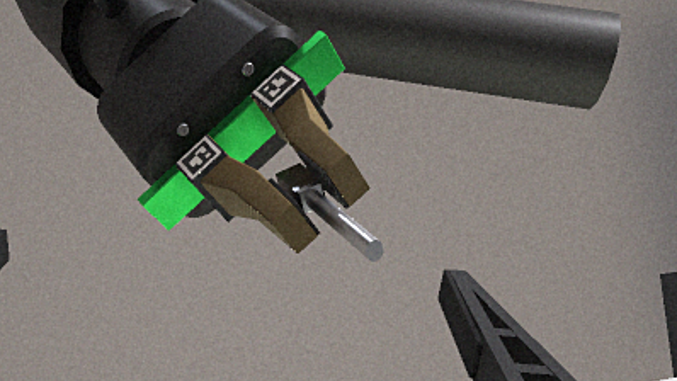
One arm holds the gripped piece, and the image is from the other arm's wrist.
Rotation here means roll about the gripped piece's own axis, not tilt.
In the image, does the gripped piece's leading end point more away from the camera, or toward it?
Toward
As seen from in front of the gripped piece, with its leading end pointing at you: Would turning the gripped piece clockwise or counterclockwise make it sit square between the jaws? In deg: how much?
Counterclockwise, 20 deg
